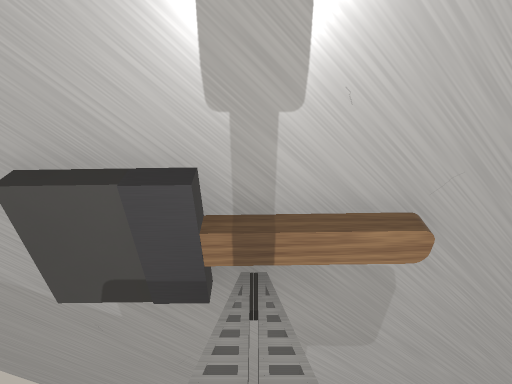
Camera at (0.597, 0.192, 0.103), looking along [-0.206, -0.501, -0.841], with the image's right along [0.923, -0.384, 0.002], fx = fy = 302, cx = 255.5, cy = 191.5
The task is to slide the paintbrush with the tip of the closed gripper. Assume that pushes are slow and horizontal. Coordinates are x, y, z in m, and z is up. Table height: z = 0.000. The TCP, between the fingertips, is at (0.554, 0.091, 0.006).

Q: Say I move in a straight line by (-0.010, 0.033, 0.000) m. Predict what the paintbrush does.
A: It slides, and turns counterclockwise by about 10° (seen from above).

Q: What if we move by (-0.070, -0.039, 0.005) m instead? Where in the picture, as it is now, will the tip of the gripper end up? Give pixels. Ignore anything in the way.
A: (166, 362)
